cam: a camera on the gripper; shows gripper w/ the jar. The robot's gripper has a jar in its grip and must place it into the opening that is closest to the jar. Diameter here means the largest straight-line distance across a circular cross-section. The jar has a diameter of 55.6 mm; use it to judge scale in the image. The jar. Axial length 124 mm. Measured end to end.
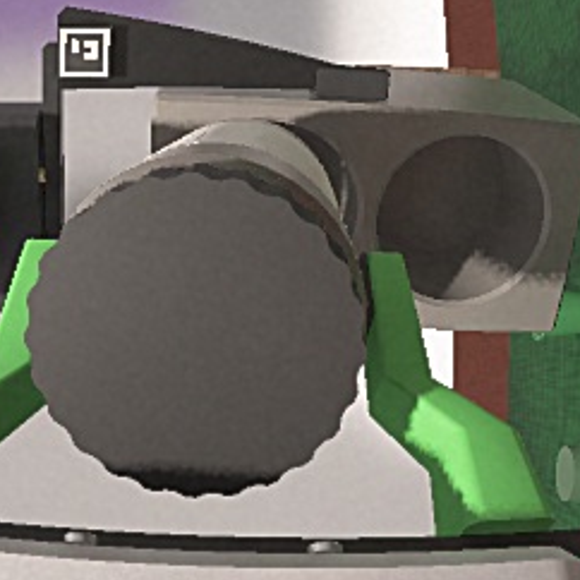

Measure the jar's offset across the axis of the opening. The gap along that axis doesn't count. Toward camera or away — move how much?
13.2 mm away from the camera.
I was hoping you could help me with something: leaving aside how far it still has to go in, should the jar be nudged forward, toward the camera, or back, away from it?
back
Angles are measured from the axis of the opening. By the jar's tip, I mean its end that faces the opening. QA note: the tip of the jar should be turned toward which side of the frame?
Left
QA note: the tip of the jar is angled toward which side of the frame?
Right
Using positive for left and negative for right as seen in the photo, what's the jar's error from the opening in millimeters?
+7.6 mm
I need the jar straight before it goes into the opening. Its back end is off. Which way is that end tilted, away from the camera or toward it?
Toward the camera.
